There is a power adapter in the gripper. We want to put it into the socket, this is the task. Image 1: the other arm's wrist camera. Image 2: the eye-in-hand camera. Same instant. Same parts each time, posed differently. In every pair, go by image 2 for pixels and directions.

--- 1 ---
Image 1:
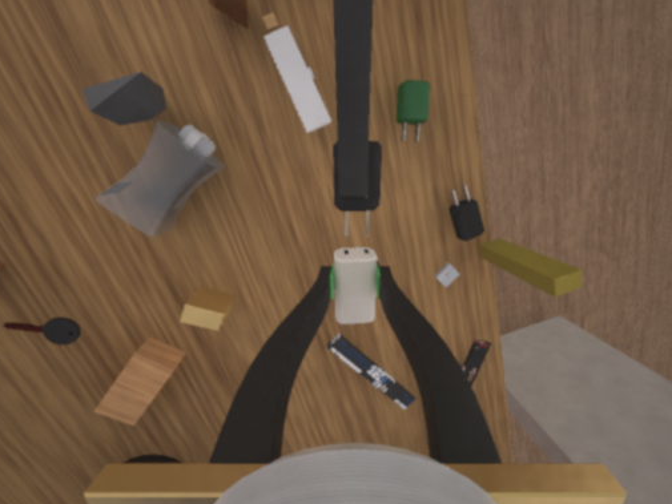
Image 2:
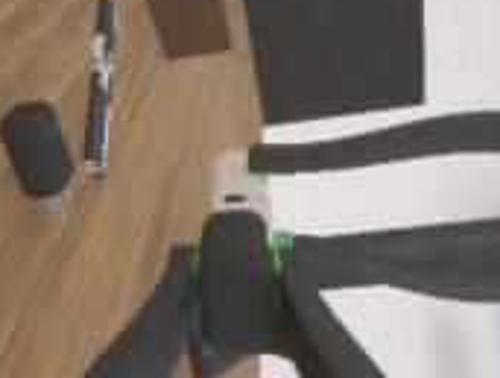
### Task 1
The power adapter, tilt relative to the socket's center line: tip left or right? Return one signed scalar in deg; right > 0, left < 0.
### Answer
0
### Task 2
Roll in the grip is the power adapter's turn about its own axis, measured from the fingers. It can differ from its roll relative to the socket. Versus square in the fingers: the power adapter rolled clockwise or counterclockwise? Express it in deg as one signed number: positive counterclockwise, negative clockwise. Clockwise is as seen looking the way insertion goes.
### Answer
7
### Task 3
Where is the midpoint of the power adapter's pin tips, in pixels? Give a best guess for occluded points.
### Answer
[237, 228]
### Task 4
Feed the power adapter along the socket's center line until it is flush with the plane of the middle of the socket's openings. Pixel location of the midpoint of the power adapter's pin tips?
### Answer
[237, 216]

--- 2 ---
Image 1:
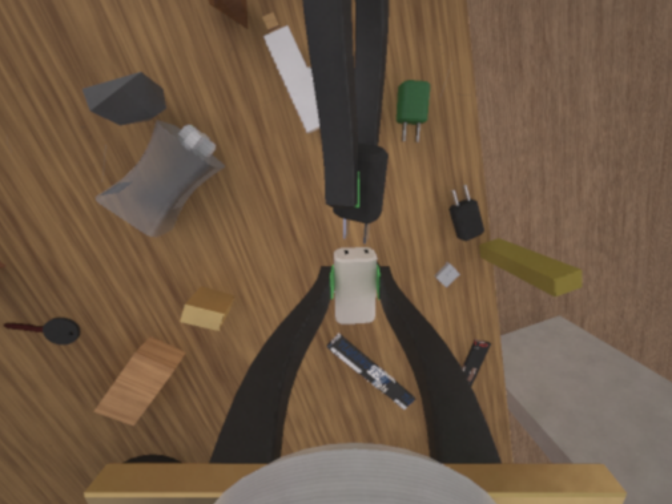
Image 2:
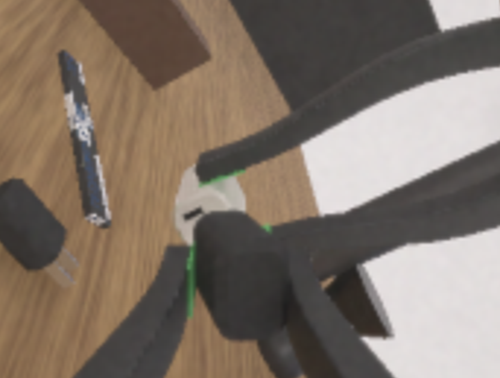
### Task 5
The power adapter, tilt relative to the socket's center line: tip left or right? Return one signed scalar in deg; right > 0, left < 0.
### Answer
-13
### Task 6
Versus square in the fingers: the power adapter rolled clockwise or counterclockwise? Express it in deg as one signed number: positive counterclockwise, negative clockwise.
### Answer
1
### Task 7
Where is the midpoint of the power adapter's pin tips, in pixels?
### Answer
[212, 237]
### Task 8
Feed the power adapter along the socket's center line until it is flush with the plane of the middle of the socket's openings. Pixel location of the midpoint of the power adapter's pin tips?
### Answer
[213, 226]

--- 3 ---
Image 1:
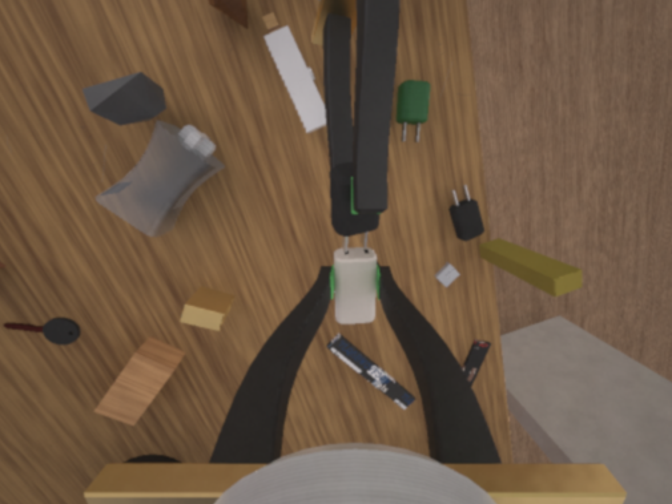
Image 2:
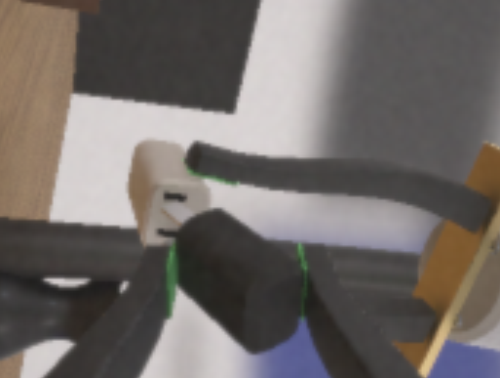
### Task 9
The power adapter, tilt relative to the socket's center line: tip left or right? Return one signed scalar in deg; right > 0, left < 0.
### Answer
-19
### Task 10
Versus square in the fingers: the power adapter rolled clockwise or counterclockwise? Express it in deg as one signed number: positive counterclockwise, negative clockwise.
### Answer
0
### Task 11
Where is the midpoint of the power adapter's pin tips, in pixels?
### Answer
[169, 222]
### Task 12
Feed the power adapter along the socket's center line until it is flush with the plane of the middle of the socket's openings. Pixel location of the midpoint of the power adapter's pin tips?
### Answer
[167, 219]

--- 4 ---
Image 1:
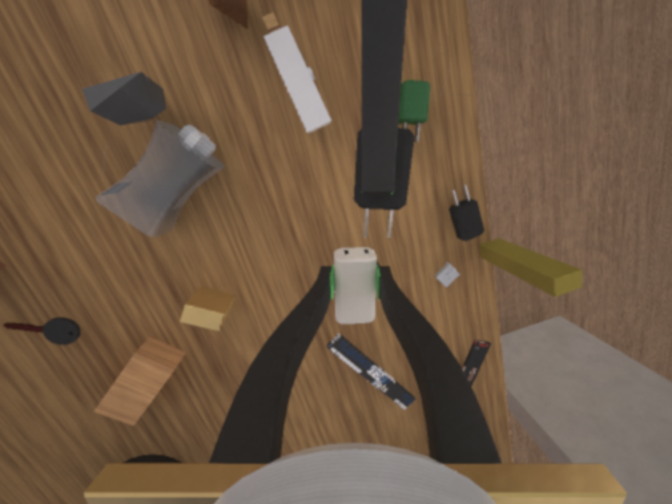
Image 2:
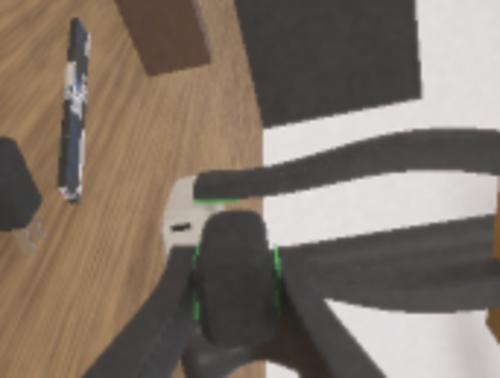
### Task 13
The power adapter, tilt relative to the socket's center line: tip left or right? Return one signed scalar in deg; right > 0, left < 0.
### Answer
1
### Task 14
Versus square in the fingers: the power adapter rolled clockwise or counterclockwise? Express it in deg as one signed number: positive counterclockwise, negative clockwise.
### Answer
7
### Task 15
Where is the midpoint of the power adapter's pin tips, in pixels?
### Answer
[237, 231]
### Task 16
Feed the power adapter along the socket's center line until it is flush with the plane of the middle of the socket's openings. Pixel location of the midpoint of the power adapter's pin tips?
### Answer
[237, 213]

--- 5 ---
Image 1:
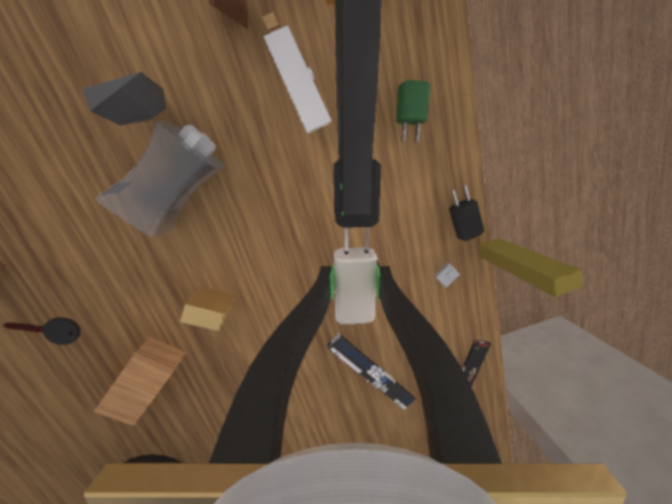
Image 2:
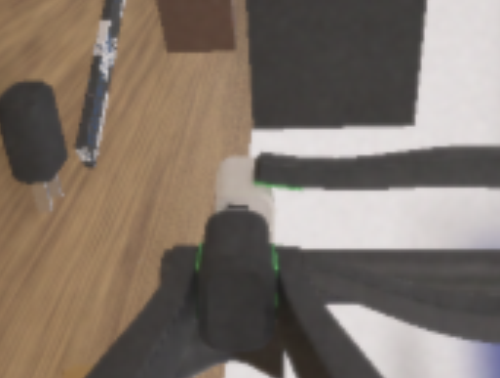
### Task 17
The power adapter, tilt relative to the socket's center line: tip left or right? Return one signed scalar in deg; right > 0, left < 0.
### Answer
0
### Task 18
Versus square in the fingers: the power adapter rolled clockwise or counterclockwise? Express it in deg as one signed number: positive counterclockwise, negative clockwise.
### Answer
0
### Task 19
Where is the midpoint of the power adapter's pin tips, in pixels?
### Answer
[237, 227]
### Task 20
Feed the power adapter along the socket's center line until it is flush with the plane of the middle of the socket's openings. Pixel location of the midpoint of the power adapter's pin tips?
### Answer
[237, 226]

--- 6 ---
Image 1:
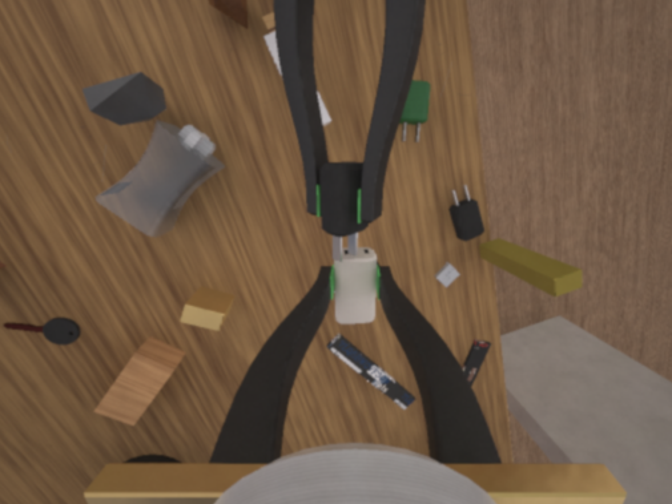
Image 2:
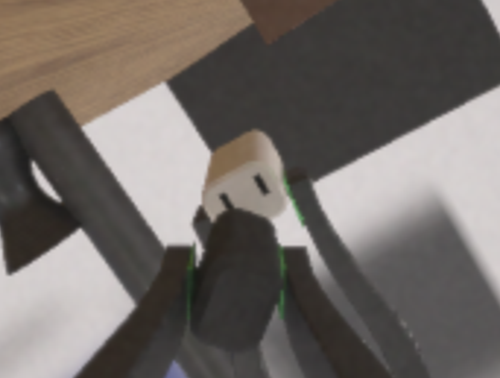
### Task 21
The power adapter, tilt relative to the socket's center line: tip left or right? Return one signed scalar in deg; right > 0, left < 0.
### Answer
-1
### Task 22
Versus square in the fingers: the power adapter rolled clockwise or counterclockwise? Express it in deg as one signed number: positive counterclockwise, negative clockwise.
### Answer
-19
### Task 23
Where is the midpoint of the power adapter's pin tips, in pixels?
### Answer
[237, 228]
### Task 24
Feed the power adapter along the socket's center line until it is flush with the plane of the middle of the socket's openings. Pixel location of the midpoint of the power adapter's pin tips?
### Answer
[237, 227]
